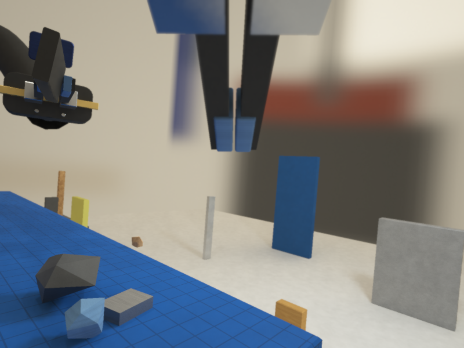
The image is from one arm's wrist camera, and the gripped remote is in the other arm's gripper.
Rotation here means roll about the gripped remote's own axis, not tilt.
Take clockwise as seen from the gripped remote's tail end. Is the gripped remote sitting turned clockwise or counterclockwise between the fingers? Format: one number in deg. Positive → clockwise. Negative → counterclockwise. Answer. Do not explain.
-8

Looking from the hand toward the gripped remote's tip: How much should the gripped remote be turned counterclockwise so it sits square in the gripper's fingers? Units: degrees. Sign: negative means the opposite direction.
-8
